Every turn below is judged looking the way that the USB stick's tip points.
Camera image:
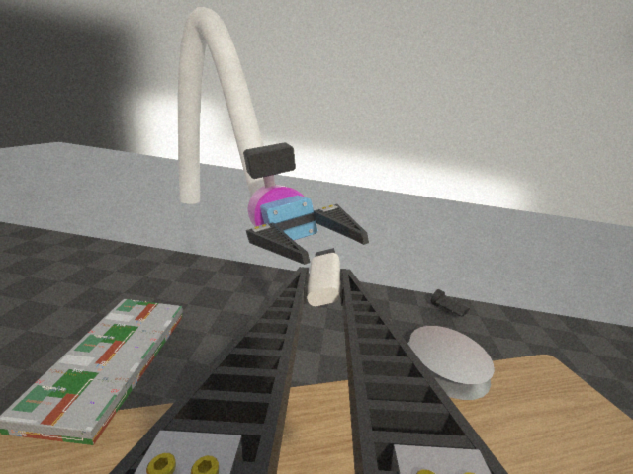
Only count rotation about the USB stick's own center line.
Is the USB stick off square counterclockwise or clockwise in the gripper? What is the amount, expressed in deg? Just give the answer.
18° counterclockwise
